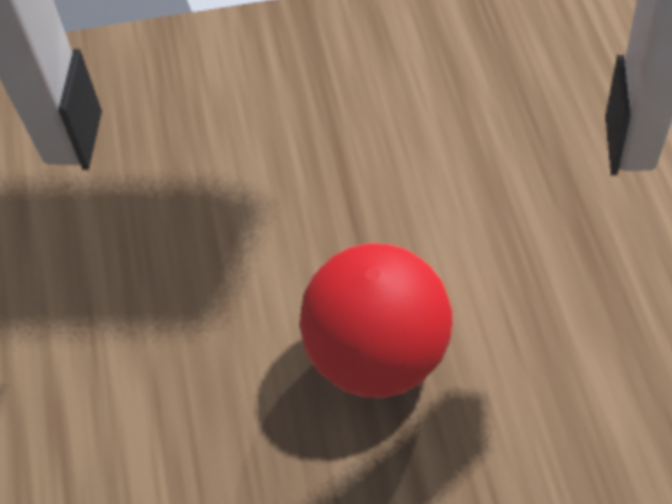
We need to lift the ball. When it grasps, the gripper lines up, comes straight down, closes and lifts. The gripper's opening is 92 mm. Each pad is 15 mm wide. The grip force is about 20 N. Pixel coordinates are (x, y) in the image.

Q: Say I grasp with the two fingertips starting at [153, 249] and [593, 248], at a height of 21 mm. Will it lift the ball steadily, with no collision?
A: No.
